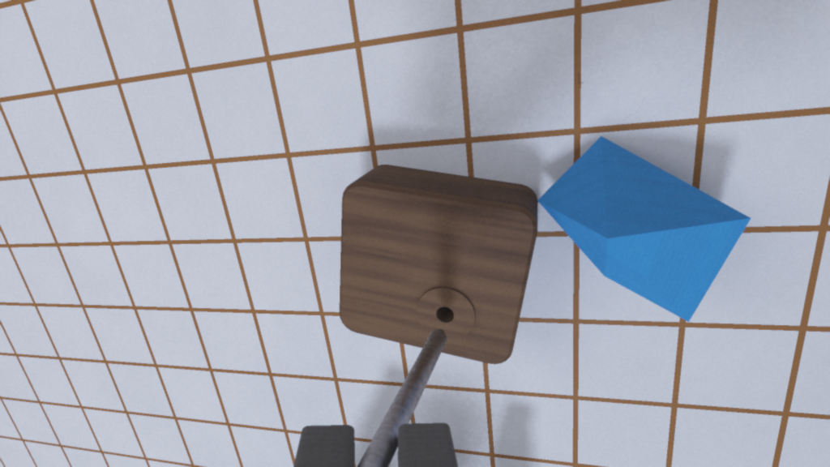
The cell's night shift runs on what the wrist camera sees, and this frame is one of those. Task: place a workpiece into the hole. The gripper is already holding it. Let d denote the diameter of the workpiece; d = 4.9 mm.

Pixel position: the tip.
(440, 333)
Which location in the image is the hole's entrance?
(445, 314)
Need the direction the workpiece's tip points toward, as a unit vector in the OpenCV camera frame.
[0.28, -0.23, 0.93]
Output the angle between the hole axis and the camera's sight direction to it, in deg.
33°
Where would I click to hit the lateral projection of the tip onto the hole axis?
(438, 331)
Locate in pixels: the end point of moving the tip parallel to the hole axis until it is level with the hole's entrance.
(446, 316)
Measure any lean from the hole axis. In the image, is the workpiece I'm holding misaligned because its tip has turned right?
Yes
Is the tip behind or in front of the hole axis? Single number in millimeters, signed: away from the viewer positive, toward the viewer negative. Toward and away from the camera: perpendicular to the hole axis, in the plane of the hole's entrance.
+0.2
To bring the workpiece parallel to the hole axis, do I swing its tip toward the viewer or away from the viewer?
toward
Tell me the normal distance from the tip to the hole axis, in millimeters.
0.6 mm
